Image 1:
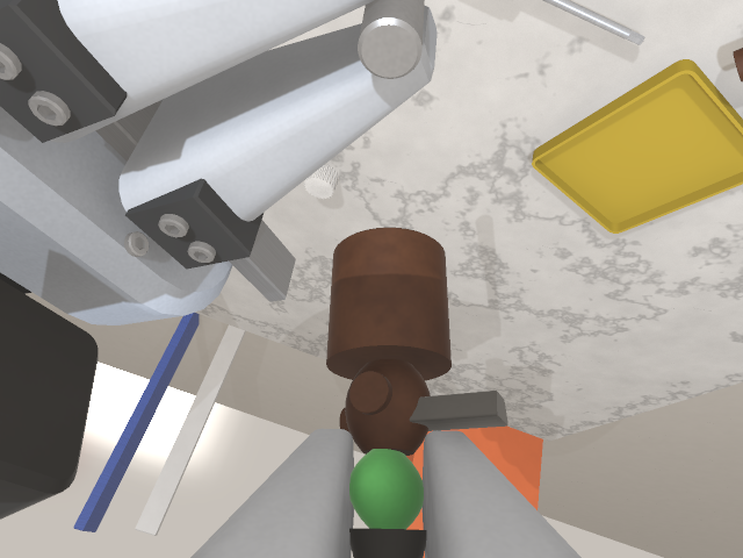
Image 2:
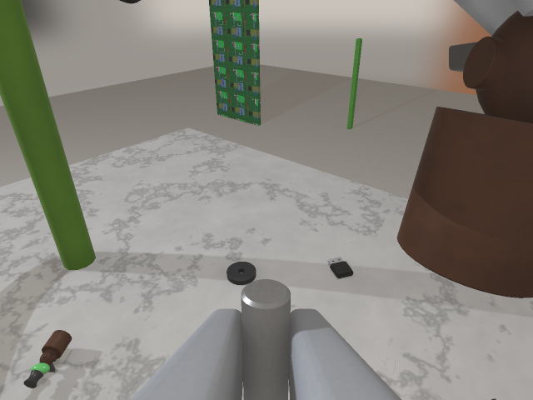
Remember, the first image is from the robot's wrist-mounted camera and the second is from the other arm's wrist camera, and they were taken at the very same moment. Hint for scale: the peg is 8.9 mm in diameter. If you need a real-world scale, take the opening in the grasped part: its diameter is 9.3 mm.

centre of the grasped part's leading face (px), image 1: (389, 257)
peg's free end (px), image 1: (389, 52)
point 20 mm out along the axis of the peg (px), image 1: (377, 148)
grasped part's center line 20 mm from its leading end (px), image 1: (388, 371)
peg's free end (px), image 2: (265, 290)
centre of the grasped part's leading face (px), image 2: (466, 258)
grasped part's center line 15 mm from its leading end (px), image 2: (505, 154)
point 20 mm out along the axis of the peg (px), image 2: (265, 183)
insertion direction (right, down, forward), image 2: [0.00, 0.95, 0.32]
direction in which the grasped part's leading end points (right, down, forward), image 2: [-0.16, 0.94, 0.32]
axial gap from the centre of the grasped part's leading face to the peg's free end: 12.1 mm
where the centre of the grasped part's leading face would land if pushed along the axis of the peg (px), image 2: (451, 330)
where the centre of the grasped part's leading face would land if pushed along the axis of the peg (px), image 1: (393, 205)

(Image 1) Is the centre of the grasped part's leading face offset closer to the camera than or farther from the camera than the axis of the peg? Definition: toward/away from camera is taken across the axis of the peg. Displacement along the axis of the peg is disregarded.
farther

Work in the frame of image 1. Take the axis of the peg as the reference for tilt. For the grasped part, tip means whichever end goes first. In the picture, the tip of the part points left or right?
left

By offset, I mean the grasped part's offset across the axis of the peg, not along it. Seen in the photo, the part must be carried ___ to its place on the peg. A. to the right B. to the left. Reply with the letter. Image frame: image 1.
B

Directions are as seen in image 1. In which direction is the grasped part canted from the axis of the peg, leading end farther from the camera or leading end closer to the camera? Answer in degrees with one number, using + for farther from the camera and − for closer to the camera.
-8

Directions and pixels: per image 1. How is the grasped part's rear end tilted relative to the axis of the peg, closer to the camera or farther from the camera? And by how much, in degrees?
8° farther
